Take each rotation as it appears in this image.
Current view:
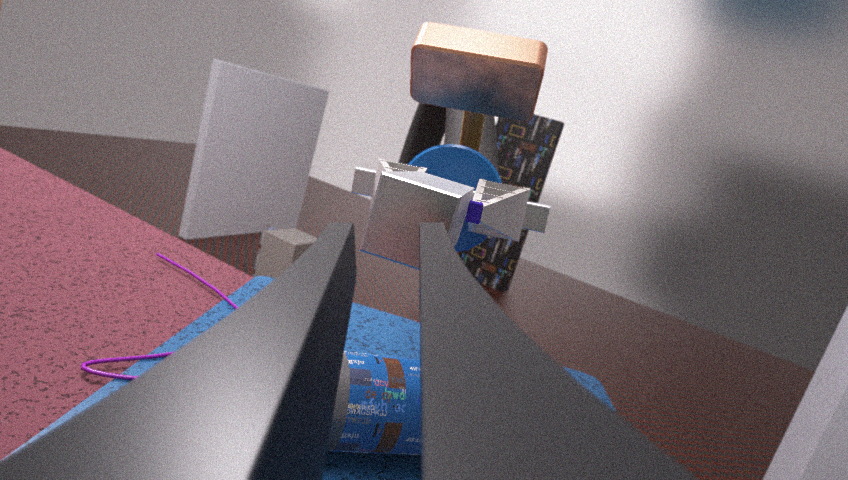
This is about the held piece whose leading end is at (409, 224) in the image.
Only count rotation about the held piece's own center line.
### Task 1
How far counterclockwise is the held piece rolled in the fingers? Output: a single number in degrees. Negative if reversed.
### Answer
-6
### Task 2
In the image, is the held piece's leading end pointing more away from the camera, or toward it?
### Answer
toward
